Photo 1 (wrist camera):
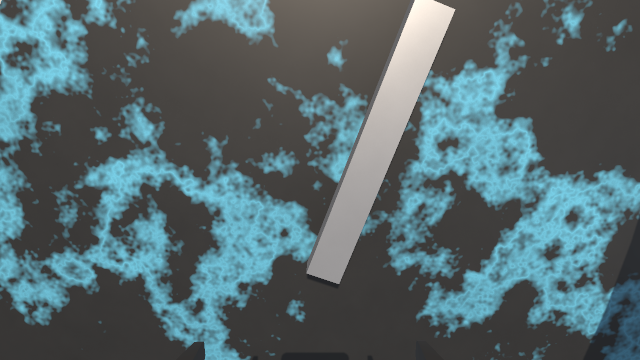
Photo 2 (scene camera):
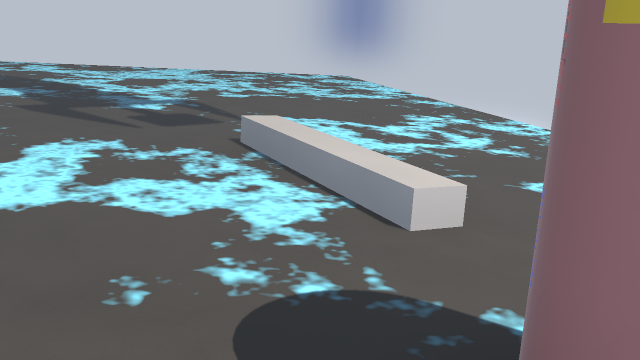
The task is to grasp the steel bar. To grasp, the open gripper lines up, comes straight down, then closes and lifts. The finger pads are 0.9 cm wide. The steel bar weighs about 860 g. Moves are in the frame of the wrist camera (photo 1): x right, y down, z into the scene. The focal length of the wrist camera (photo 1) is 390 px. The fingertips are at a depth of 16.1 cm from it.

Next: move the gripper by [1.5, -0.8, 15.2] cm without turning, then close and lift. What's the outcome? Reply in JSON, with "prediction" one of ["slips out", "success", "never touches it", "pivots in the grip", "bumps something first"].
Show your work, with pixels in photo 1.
Open fingertips: [279, 257] and [388, 256]
Their height above the table: 1.0 cm
Way in: clear.
The fingers overlap it by 0.8 cm from their tips.
Width at the pads: 3.3 cm
Once gripped, the pads press on it about 20° from head-on.
Weight: about 860 g
Center of mass: [372, 150], 9.2 cm horizontally from the middle of where it's gripped
That's more twist than the pads can resist.
Answer: {"prediction": "pivots in the grip"}
